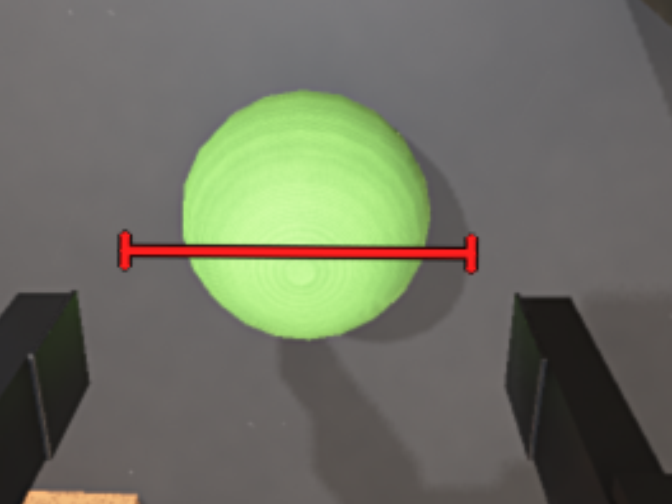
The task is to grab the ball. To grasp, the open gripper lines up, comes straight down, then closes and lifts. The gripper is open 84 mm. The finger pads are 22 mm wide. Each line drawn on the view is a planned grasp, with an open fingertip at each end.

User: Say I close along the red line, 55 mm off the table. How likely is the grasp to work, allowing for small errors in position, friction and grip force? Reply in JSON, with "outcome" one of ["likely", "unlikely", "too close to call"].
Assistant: {"outcome": "unlikely"}
